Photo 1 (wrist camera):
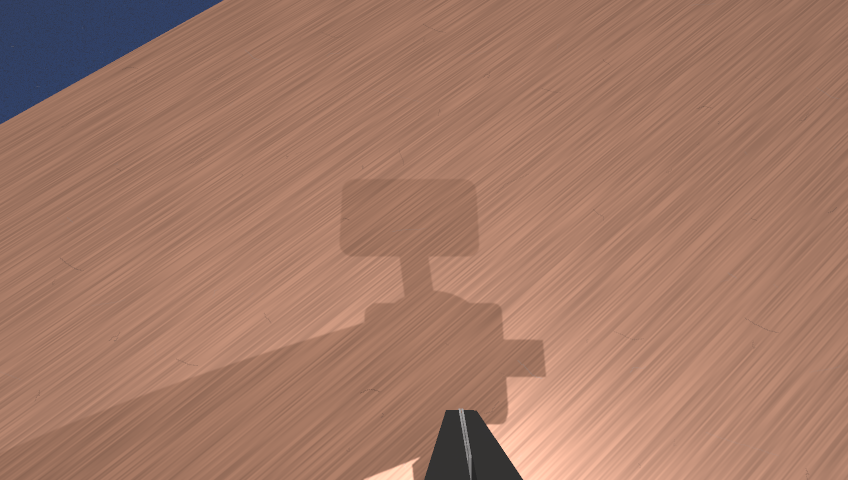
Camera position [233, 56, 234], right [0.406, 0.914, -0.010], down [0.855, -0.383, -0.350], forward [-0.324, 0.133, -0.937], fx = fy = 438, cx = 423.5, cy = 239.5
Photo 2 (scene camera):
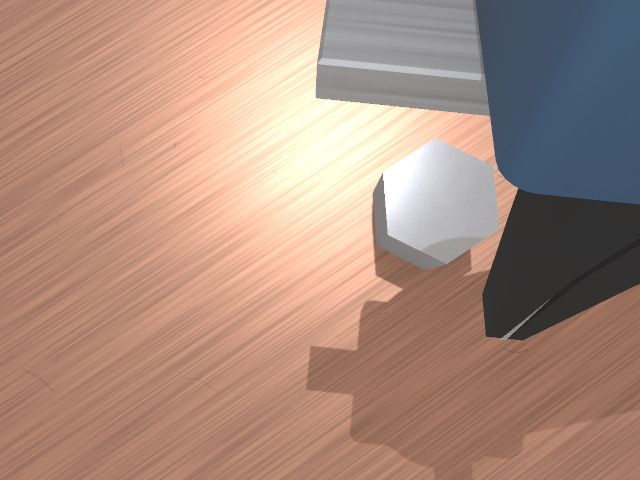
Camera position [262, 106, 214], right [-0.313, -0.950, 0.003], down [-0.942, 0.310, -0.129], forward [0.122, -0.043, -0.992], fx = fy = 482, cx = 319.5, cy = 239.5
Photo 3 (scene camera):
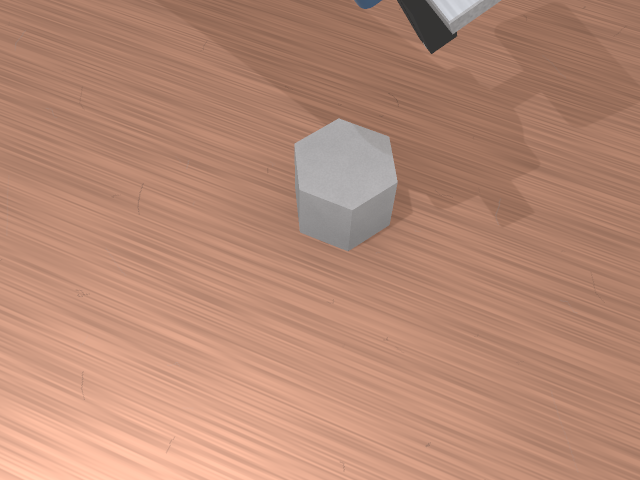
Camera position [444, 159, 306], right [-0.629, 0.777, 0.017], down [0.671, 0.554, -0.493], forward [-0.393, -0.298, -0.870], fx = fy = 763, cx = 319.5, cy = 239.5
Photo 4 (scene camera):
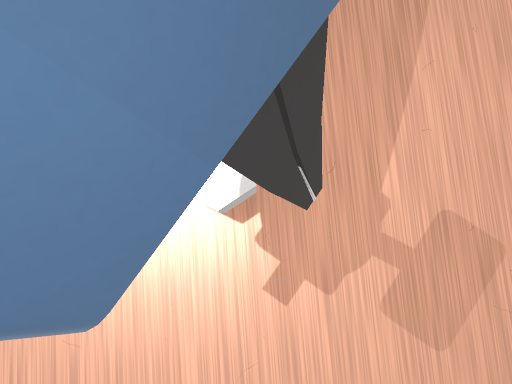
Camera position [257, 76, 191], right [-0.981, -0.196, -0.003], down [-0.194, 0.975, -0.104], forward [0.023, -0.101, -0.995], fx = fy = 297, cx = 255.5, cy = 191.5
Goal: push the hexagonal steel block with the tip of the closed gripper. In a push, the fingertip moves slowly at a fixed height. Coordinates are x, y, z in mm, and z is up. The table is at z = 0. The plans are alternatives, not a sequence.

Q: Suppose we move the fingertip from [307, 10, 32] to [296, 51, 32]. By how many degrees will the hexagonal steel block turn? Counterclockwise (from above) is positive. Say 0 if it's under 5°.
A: 29

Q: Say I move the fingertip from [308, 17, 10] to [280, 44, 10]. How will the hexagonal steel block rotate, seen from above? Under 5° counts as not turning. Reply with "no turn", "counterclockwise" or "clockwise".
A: clockwise

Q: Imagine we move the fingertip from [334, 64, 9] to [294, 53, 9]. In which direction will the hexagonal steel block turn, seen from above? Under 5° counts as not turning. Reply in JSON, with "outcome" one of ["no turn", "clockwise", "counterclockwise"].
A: {"outcome": "no turn"}

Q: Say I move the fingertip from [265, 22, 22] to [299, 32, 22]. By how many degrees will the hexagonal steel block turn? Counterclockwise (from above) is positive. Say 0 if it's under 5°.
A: 24

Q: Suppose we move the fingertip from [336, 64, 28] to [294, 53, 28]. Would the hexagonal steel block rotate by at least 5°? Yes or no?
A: No

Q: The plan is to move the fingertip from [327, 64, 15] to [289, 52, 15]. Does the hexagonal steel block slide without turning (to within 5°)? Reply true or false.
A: true

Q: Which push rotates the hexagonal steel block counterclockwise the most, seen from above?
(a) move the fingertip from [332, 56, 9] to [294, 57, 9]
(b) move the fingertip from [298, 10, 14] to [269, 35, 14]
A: (a)
